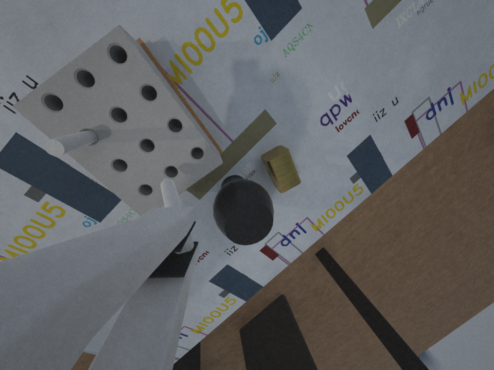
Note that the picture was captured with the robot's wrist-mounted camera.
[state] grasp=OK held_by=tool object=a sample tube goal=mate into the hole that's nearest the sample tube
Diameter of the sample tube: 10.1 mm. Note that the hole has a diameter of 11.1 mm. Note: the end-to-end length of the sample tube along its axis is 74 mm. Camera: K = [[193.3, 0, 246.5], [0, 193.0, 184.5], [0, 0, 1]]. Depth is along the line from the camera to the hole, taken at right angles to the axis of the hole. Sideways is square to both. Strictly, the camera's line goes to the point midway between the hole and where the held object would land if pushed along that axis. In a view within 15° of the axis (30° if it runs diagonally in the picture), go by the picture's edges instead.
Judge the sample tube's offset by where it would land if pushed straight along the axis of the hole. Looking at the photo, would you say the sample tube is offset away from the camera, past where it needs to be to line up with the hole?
No
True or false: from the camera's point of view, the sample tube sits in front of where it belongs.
True
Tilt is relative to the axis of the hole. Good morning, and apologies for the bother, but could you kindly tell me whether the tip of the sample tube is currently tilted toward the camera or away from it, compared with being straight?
Toward
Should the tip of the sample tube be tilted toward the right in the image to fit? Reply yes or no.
yes
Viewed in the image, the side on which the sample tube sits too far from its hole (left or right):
Left
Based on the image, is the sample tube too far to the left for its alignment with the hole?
Yes
